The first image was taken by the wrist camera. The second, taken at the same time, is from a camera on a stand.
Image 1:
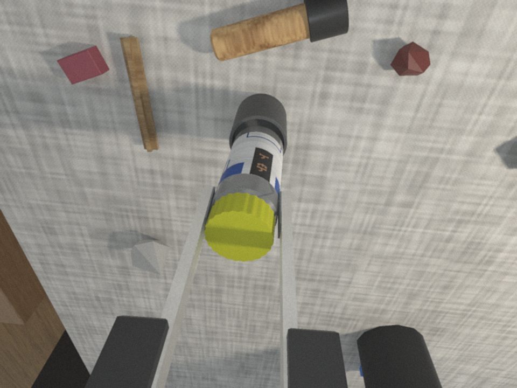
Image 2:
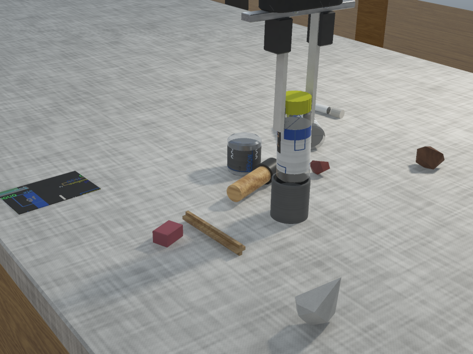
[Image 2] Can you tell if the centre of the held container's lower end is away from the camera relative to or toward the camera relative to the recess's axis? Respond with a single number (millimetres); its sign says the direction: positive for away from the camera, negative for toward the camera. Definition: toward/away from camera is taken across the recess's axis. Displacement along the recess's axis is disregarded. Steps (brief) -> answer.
Image 2: leading end at (292, 176), recess at (291, 178)
Image 1: leading end at (258, 147), recess at (257, 143)
Let g be the gap along the axis, d the offset away from image 2's camera, and s the offset to the right in image 2
s ≈ 1.6 mm
In image 2 it looks 1.5 mm out along the axis: 0.9 g + 0.43 d = 1.5
In image 1 it looks 2.4 mm out along the axis: 0.47 g - 0.67 d + 0.57 s = 2.4
Solving: g = 2.0 mm, d = -0.8 mm
So: -0.8

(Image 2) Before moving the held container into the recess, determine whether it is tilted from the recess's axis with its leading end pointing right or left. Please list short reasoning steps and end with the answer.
Leading end at (292, 176)
50 mm back along its center line: (294, 125)
If it were straight, that would be at (295, 125)
The difference has a component of 1.7 px left
At about 1.14 px/mm, that's 1.7 / 1.14 = 1.5 mm
Its rear end leans asin(1.5 / 50) = 2° that way, so its leading end points right
So: Right

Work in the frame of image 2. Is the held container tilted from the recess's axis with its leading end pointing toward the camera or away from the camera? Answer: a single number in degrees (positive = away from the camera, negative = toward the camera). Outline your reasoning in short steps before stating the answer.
If it were straight, the held container would be seen about 65° from end-on
It's seen about 63° from end-on
Its rear end leans 65 - 63 = 2° toward the camera, so its leading end points away from the camera
So: 2
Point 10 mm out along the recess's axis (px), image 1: (256, 151)
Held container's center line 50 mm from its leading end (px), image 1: (247, 197)
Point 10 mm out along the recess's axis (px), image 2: (291, 168)
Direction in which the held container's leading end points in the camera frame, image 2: [0.02, 0.89, 0.45]
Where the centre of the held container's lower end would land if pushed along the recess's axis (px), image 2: (292, 178)
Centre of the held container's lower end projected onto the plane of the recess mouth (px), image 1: (258, 146)
